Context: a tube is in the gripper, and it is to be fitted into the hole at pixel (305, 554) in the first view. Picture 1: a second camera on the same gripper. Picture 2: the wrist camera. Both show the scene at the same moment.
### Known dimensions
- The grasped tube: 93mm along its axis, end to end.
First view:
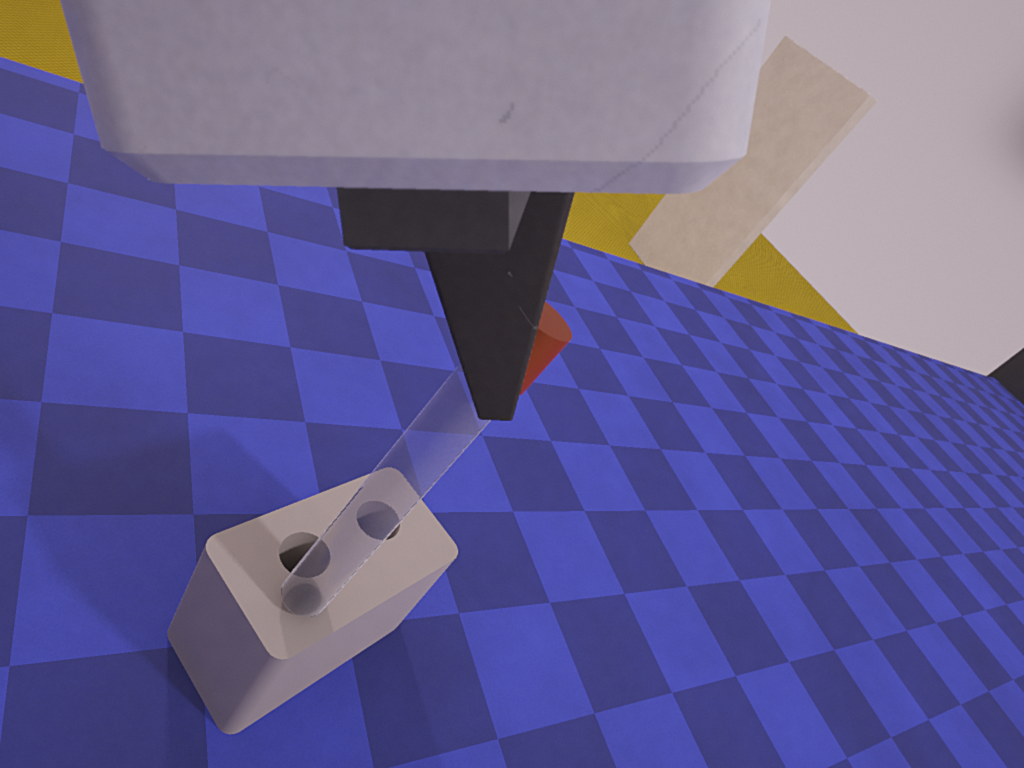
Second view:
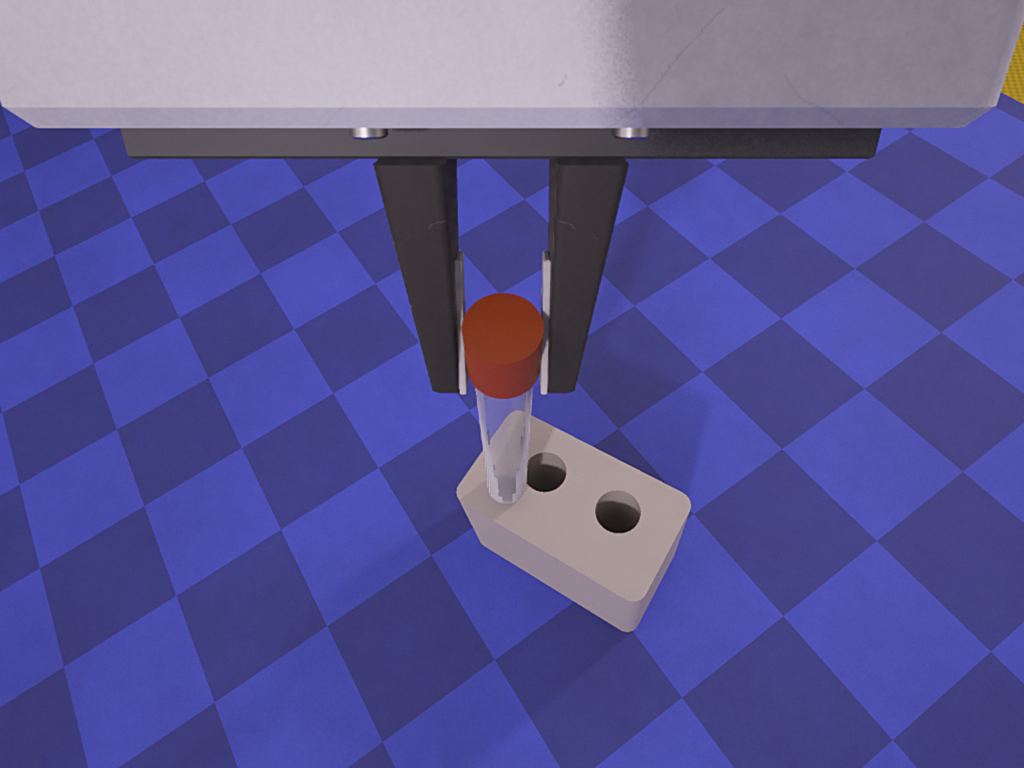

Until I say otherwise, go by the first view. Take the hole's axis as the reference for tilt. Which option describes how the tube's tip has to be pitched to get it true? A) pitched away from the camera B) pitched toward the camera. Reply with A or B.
A

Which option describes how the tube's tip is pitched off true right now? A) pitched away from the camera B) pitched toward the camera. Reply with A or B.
B

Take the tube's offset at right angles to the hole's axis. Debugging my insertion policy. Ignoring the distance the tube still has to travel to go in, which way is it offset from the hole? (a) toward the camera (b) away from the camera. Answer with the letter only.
a

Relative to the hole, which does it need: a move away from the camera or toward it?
away

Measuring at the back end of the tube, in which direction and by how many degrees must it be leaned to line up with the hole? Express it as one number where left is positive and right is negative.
+5°
